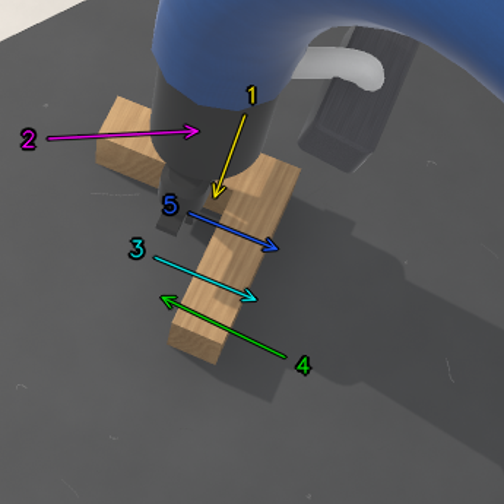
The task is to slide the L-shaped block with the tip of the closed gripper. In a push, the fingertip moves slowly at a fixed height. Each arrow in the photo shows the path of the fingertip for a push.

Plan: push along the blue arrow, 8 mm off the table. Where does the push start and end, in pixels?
From [189, 213] to [276, 249]

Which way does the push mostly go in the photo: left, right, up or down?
right

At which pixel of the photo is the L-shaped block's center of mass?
[208, 213]

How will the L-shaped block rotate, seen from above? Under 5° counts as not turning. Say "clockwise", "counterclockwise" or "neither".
neither
